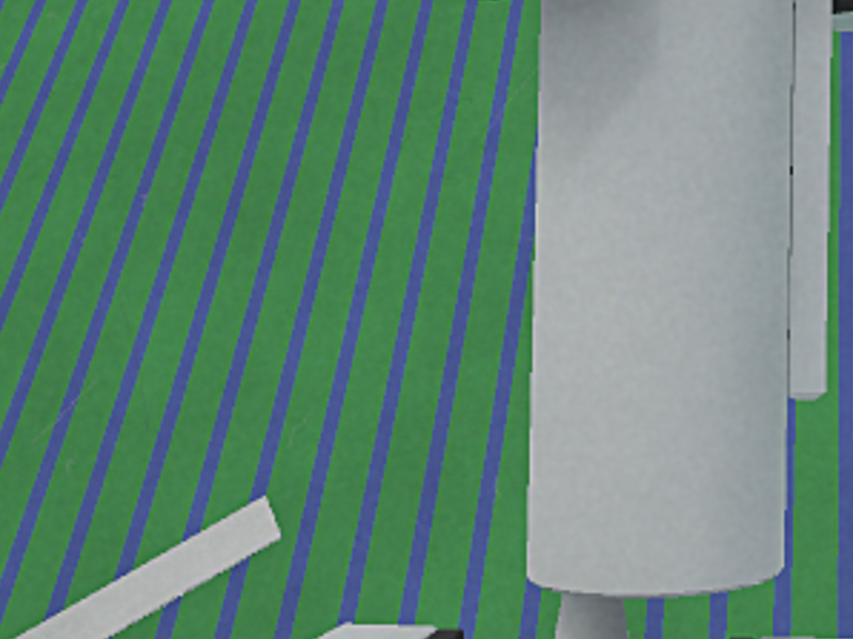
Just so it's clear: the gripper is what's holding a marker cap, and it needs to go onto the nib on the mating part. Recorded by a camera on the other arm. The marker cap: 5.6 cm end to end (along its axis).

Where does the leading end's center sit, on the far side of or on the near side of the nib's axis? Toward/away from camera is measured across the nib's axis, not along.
Near side
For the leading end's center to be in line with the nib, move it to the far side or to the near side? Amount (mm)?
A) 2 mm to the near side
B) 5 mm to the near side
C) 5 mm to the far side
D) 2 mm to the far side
D
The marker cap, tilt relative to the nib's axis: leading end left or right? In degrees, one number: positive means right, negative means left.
0.5
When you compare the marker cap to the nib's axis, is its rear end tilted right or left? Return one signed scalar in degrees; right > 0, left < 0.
-0.5
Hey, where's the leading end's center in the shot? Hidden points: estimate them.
(657, 572)
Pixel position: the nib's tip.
(593, 585)
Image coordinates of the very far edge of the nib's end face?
(593, 579)
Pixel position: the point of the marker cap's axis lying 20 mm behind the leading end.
(663, 268)
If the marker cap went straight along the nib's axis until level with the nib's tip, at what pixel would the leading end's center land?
(656, 590)
